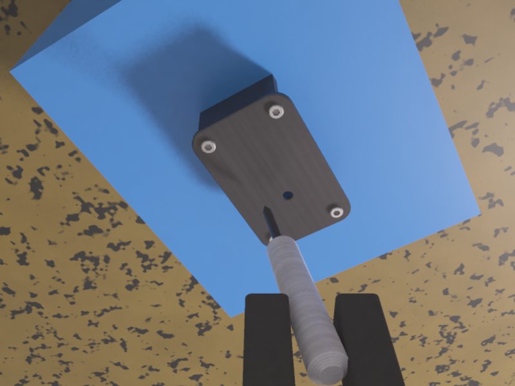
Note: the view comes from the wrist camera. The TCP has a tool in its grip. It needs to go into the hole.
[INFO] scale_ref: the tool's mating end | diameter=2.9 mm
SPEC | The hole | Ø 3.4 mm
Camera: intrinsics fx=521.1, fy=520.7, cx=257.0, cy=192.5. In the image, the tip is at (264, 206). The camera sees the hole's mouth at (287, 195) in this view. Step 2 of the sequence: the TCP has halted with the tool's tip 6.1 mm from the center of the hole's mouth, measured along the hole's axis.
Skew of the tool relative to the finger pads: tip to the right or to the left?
left
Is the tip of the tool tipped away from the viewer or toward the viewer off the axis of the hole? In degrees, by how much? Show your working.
If it were straight, the tool would be seen about 37° from end-on
It's seen about 27° from end-on
Its back end leans 37 - 27 = 10° toward the viewer, so its tip points away from the viewer
Answer: 10° away
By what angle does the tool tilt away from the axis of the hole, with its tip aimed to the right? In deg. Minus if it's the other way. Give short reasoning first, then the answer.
Tip at (264, 206)
50 mm back along its center line: (299, 293)
If it were straight, that would be at (275, 324)
The difference has a component of 27.3 px to the right
At about 4.0 px/mm, that's 27.3 / 4.0 = 6.8 mm
Its back end leans asin(6.8 / 50) = 8° that way, so its tip points to the left
Answer: -8
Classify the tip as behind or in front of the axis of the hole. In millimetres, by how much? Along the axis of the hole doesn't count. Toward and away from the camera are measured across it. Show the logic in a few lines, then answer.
Tip at (264, 206), hole at (287, 195)
Gap along the axis ≈ 6.1 mm
Pushed straight in, it lands at (263, 195)
Its miss has a component of 3.2 px toward the viewer
Scale that way ≈ 2.35 px/mm
Offset = 3.2 / 2.35 = 1.4 mm
Answer: 1.4 mm in front
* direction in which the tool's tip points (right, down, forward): [-0.15, -0.40, 0.90]
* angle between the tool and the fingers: 11°
